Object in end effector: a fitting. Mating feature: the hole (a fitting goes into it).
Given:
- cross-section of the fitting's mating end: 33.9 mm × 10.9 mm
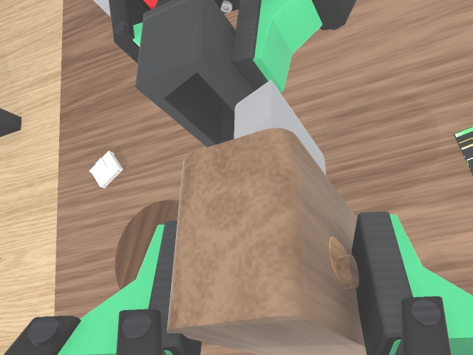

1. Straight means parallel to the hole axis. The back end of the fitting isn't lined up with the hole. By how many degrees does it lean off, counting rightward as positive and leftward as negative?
-1.5°
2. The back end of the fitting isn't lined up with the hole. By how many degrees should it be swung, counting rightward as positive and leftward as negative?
+1.5°
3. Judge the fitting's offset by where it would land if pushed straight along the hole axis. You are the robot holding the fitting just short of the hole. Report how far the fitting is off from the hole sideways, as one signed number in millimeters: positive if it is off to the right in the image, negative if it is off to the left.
+17.3 mm
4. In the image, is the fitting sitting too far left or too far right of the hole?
Right
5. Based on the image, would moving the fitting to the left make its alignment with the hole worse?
No
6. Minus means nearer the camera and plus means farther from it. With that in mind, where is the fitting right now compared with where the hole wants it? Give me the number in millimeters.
-9.6 mm
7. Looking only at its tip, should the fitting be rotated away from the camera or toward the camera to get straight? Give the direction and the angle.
Toward the camera, 3.0°
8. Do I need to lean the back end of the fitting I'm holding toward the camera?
No.
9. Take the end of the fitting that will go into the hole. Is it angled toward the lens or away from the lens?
Away from the lens
